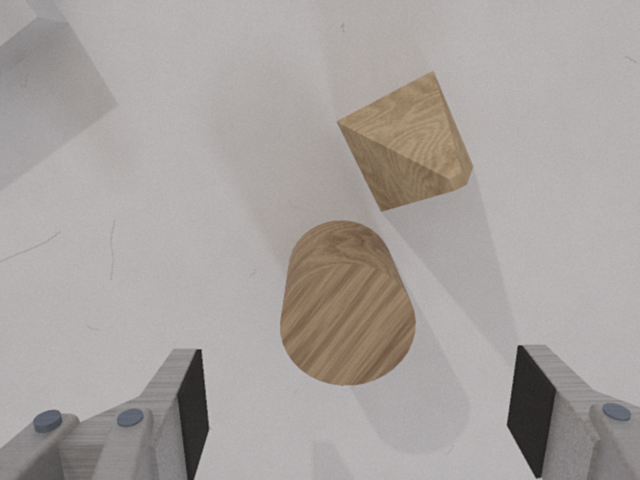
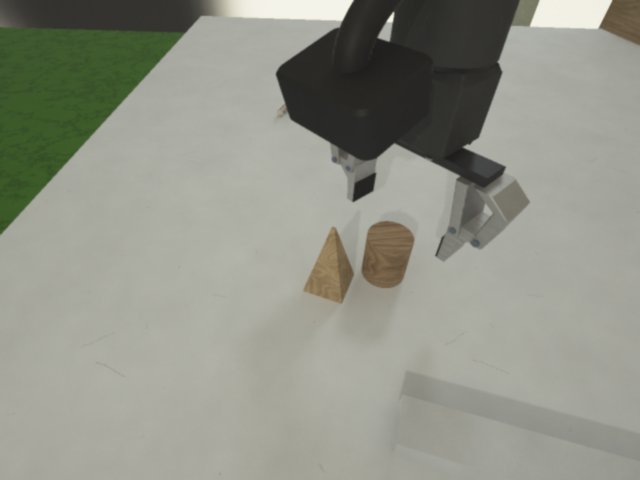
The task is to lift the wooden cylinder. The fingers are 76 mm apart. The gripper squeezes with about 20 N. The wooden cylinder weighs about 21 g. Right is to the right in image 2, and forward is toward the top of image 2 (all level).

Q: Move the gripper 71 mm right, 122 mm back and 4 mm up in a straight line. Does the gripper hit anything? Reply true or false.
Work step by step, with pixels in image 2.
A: Path of the gripper's tip: [401, 220] to [587, 379]
Height above the table: 44 mm to 48 mm
Nothing is in the way.
Answer: false
